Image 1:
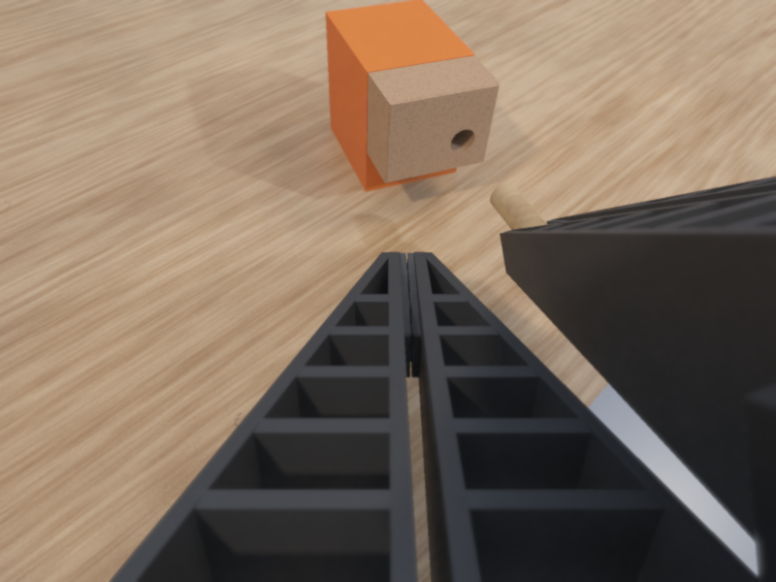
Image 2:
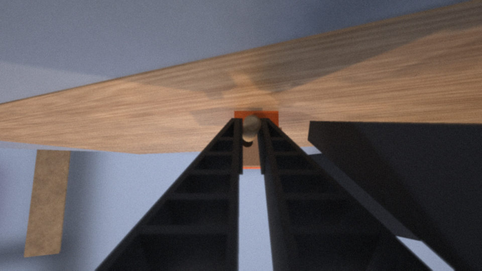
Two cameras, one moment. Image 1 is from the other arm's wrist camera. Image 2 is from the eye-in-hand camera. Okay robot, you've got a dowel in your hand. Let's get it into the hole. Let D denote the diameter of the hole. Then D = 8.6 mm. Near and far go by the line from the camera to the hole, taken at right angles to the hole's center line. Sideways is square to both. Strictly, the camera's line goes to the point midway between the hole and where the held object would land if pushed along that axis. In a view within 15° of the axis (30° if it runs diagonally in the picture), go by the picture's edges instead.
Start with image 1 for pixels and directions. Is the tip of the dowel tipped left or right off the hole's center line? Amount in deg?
1° left
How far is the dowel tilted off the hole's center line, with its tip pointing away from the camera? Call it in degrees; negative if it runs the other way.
2
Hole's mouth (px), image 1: [462, 141]
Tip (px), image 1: [500, 192]
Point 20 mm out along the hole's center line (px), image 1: [492, 178]
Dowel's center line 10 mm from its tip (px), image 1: [517, 213]
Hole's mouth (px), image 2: [247, 141]
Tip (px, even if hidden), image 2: [248, 135]
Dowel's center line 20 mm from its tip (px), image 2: [249, 131]
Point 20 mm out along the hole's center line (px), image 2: [248, 137]
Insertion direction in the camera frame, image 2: [0.00, 0.16, 0.99]
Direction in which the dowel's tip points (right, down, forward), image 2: [-0.01, 0.11, 0.99]
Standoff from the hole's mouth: 26.0 mm
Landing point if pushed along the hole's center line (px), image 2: [247, 140]
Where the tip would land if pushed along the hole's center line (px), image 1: [461, 142]
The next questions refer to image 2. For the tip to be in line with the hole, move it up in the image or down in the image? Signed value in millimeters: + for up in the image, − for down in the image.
-0.6
